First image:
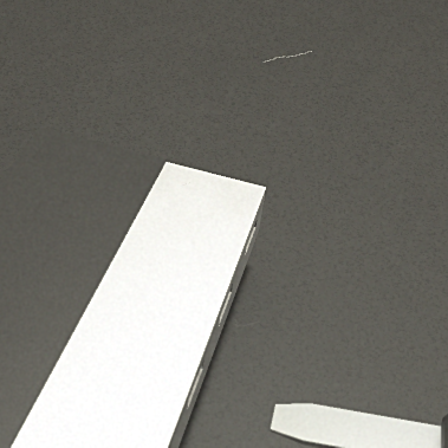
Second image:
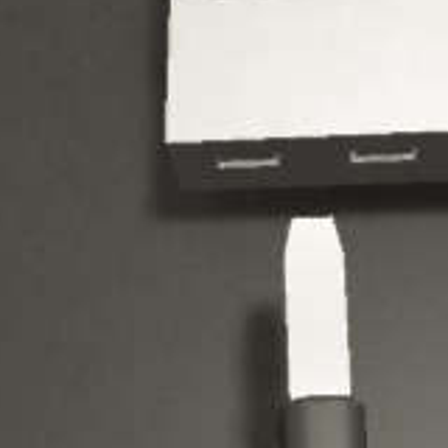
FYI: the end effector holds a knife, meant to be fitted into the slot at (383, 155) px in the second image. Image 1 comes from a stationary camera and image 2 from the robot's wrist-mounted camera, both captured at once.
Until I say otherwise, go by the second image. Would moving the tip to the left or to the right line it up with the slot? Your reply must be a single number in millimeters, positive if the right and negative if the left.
15
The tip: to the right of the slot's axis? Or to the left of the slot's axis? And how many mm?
Left, 15 mm
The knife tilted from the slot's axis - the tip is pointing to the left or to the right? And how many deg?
Left, 4°
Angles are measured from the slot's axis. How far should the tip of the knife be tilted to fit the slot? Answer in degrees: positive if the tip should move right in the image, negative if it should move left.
+4°
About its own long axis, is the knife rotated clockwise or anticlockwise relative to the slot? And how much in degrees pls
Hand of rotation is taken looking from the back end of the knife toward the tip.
Clockwise, 5°
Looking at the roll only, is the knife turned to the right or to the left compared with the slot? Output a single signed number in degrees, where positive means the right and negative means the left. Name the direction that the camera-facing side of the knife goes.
5
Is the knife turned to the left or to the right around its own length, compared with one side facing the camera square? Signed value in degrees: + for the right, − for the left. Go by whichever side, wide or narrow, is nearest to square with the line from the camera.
7
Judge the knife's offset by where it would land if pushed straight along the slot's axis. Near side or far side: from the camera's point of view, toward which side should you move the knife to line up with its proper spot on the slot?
Far side
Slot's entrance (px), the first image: (195, 383)
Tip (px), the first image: (272, 417)
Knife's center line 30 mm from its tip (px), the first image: (402, 440)
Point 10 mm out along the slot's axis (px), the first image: (232, 394)
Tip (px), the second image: (311, 219)
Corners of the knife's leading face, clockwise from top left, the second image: (292, 219), (331, 217), (330, 220), (292, 221)
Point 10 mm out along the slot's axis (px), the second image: (382, 200)
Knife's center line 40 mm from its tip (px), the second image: (320, 412)
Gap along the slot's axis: 22 mm
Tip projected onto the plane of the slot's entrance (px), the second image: (314, 111)
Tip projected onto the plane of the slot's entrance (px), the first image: (182, 391)
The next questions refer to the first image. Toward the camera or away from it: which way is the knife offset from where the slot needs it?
Toward
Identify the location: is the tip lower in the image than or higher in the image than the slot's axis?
Lower
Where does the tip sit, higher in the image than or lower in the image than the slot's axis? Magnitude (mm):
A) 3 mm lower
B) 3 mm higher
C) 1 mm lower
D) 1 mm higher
A
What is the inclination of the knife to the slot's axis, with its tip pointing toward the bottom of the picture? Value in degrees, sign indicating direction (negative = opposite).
6
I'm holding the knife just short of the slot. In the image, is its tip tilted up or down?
Down
